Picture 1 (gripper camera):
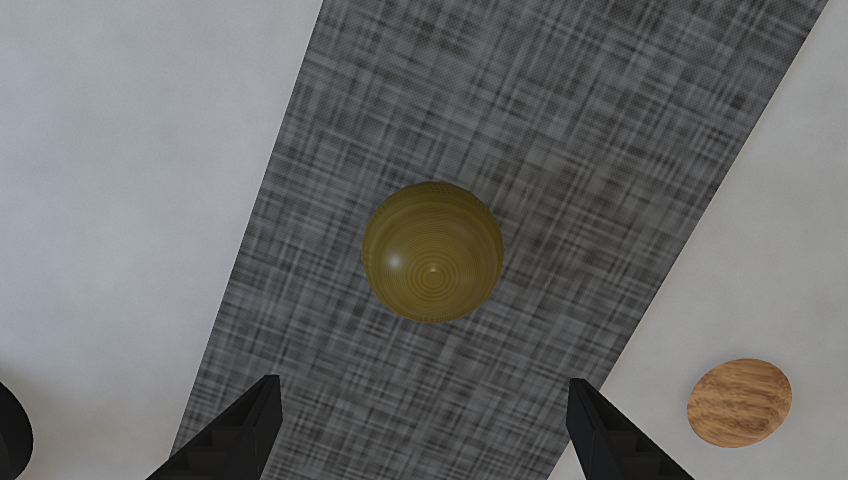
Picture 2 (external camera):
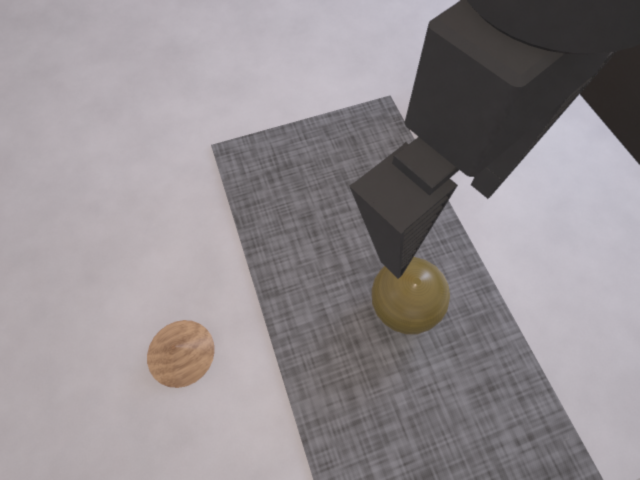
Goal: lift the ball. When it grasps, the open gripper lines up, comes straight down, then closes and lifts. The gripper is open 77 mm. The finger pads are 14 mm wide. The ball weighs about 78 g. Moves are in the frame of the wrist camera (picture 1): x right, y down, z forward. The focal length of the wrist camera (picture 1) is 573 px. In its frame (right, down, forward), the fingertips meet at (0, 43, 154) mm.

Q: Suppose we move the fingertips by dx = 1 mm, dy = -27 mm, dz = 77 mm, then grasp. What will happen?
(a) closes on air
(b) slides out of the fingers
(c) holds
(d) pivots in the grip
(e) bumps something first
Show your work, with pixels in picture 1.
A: Open fingertips: (331, 277) and (521, 279)
Their height above the table: 58 mm
Way in: clear.
The fingers overlap it by 5 mm from their tips.
They meet a corner or a slope.
That's too steep for friction to hold.
Answer: b

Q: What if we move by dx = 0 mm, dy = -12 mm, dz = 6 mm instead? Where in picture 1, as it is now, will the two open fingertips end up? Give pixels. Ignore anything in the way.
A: (286, 351) and (562, 354)

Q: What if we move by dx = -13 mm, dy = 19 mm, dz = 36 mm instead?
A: (268, 425) and (501, 427)

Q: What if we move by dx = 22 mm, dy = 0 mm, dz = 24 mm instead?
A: (370, 377) and (618, 379)

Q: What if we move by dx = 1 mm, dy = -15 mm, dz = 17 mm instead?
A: (300, 333) and (558, 336)

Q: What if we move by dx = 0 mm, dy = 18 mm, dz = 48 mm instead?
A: (314, 413) and (533, 415)

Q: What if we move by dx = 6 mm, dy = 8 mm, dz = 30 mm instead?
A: (322, 395) and (561, 398)
